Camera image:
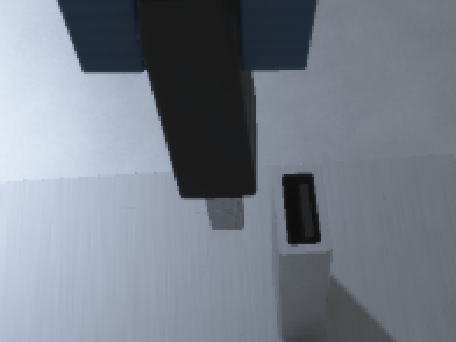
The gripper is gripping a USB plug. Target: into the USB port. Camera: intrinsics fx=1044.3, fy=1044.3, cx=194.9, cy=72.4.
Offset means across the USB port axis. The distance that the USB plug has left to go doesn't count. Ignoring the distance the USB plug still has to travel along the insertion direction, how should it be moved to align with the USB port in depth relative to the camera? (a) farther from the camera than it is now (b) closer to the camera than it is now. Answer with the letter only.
a
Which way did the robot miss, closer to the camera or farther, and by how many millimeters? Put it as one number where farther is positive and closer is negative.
-5.0 mm
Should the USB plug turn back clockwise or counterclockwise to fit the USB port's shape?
counterclockwise
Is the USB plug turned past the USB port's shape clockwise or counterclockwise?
clockwise
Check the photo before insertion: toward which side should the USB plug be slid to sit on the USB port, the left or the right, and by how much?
The right, 10.8 mm
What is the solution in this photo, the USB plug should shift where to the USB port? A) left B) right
B
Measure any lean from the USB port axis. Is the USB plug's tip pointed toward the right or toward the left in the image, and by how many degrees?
Toward the right, 4°
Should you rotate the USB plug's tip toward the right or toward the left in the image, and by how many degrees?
Toward the left, 4°
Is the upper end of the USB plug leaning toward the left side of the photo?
Yes
